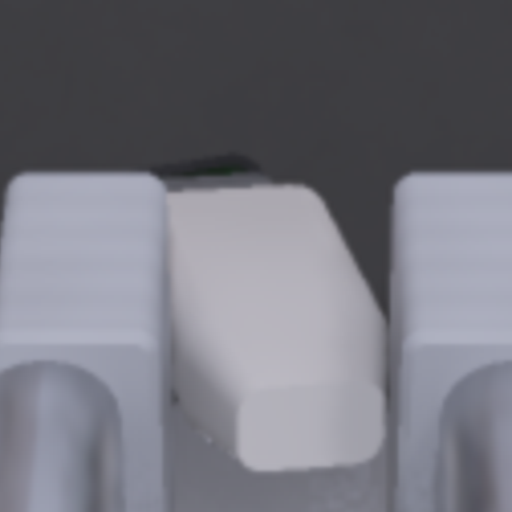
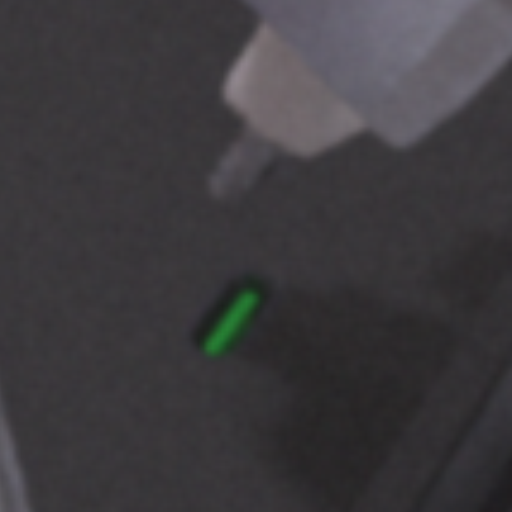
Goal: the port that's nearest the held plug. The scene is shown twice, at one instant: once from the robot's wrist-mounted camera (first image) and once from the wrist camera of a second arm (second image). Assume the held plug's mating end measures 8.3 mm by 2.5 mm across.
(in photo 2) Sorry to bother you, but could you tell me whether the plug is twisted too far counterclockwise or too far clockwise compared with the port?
Clockwise

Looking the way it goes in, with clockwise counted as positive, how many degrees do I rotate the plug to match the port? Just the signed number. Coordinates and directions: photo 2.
-11

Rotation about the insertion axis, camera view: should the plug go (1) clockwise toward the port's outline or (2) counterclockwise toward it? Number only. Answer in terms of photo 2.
2

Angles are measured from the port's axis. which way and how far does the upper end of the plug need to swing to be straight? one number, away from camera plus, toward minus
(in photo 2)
-9°

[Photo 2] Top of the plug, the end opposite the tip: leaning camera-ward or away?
Away

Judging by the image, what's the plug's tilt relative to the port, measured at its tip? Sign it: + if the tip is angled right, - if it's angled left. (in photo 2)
-17°

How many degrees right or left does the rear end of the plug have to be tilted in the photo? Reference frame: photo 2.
17° left.

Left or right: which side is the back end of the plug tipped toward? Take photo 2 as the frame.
Right

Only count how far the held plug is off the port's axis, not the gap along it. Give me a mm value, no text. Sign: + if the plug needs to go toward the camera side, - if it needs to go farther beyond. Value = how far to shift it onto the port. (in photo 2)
2.8

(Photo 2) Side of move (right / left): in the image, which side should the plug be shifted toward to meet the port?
Right

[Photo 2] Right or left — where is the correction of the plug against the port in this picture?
Right

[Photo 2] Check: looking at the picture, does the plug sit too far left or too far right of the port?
Too far left
